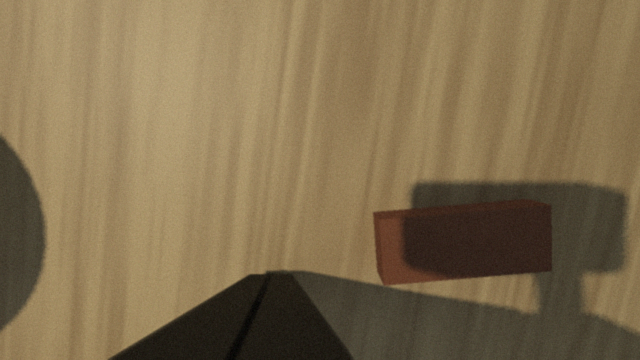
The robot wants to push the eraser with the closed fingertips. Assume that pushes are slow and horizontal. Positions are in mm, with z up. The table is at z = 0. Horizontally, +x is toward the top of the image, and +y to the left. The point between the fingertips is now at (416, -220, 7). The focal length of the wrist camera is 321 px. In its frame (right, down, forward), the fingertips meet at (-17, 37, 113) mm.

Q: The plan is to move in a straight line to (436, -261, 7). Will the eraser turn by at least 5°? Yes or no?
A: Yes

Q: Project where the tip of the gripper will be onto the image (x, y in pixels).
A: (389, 229)

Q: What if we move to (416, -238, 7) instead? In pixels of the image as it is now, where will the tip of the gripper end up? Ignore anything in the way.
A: (324, 285)
